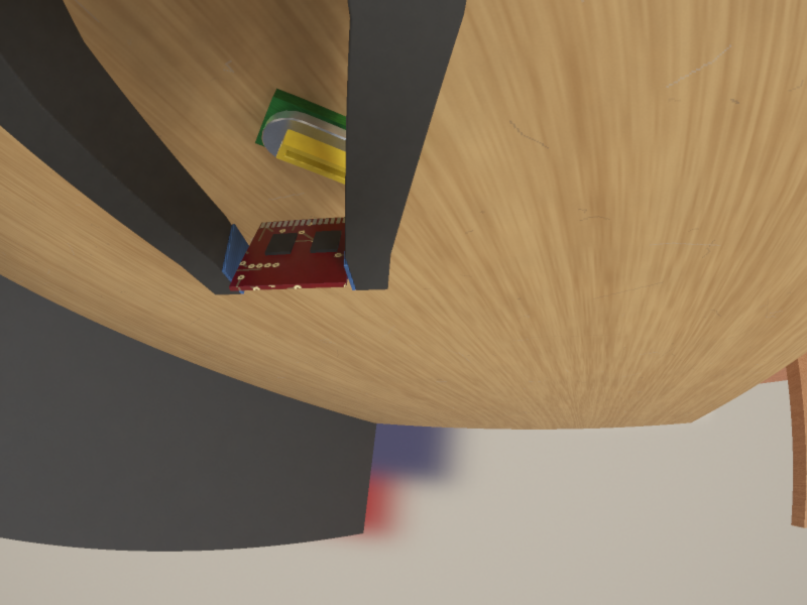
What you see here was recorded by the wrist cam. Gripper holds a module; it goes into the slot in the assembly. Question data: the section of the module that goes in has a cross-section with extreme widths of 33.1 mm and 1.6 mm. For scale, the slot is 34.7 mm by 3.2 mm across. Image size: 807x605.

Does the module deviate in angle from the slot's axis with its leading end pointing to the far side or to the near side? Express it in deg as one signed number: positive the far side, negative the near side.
27
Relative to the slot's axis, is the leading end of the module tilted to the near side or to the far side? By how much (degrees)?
far side, 27 degrees
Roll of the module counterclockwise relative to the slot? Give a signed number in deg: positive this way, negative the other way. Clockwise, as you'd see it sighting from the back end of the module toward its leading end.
34
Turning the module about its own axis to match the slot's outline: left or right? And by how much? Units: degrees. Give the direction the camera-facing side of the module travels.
right, 34 degrees
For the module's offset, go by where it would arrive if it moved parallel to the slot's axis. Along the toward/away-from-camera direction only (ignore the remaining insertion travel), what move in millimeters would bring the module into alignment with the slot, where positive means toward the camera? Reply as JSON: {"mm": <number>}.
{"mm": 4.4}
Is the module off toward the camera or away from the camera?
away from the camera
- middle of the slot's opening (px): [332, 171]
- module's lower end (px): [308, 220]
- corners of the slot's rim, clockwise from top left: [287, 150], [378, 187], [374, 191], [284, 156]
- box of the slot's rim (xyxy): [284, 150, 378, 191]
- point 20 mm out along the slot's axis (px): [320, 218]
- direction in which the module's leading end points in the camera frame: [0.00, -0.66, 0.75]
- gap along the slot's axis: 19.2 mm
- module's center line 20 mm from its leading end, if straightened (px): [295, 274]
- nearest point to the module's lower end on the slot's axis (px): [320, 216]
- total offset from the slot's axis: 5.6 mm
